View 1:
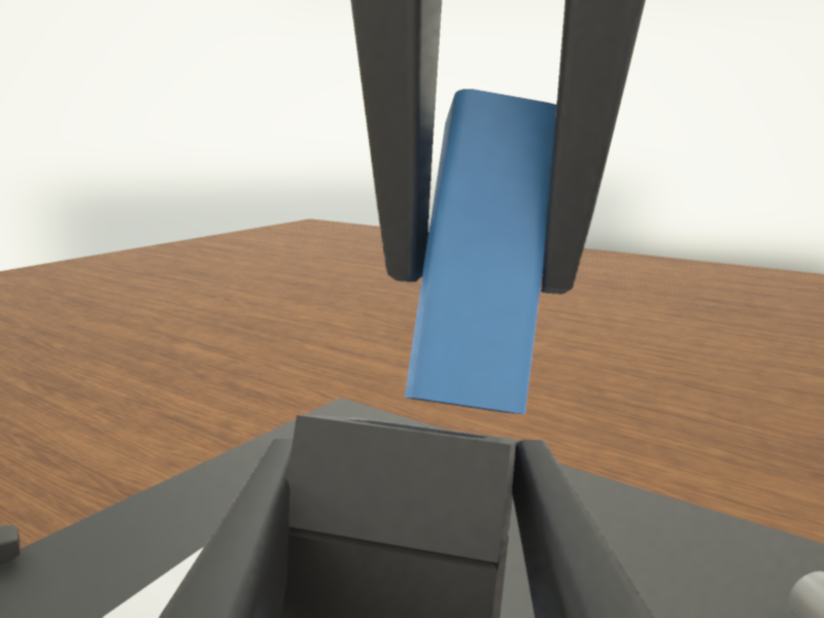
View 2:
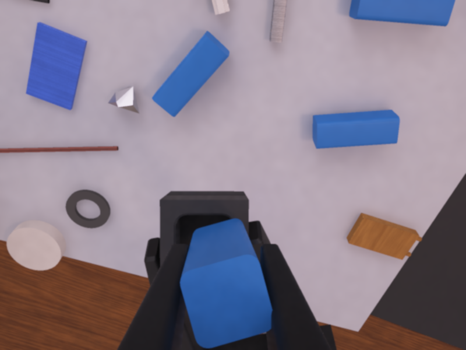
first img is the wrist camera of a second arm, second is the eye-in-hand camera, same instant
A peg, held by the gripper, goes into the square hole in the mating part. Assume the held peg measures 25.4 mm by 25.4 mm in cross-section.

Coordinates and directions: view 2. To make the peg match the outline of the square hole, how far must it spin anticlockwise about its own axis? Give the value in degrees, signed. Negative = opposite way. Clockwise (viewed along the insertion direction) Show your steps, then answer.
Across its tip, its midline runs from [197, 255] to [248, 241]
Matched to the square hole, that would run from [196, 248] to [248, 248]
So it's rolled about 15° anticlockwise
Answer: -15

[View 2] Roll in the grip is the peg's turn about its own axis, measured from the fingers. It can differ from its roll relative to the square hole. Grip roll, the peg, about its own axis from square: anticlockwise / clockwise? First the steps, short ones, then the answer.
Across its tip, its midline runs from [197, 255] to [248, 241]
Square in the fingers, that would run from [196, 248] to [248, 248]
So it's rolled about 15° anticlockwise
Answer: Anticlockwise

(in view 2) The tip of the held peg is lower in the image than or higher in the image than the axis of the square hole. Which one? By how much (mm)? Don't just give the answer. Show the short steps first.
Tip at [222, 248], square hole at [204, 243]
Gap along the axis ≈ 6.5 mm
Pushed straight in, it lands at [222, 245]
Its miss has a component of 1.5 px toward the bottom of the picture
Scale that way ≈ 1.96 px/mm
Offset = 1.5 / 1.96 = 0.8 mm
Answer: 0.8 mm lower

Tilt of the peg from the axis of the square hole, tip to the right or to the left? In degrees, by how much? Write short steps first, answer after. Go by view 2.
Tip at [222, 248]
50 mm back along its center line: [225, 280]
If it were straight, that would be at [223, 281]
The difference has a component of 1.9 px to the right
At about 2.76 px/mm, that's 1.9 / 2.76 = 0.7 mm
Its back end leans asin(0.7 / 50) = 1° that way, so its tip points to the left
Answer: 1° left
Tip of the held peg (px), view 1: [461, 405]
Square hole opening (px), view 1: [419, 428]
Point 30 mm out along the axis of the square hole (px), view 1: [435, 302]
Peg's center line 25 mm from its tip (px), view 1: [475, 299]
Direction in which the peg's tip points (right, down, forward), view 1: [-0.14, 0.98, -0.14]
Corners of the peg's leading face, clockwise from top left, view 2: [190, 230], [241, 216], [254, 266], [204, 280]
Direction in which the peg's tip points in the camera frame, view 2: [-0.05, -0.05, 1.00]
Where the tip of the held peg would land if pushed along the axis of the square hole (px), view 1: [458, 434]

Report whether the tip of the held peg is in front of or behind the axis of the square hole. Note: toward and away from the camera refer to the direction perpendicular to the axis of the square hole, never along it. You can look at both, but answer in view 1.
In front

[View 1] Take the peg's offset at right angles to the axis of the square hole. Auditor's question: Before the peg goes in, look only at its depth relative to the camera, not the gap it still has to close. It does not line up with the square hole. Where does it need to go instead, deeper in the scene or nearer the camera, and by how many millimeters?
Deeper in the scene, 2.1 mm
